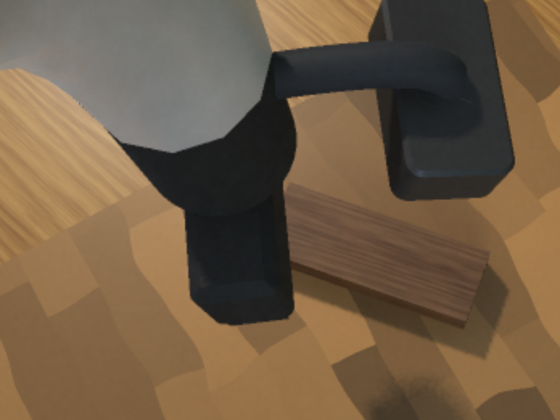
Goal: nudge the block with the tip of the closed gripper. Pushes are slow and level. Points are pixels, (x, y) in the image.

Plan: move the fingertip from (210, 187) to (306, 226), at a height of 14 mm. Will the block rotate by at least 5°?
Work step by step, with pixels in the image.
In the image, it goes mostly right.
The center of mass is at (376, 256).
The push's line passes through the center of mass.
Pushing right, through the center of mass, slides it with almost no turn.
Answer: No
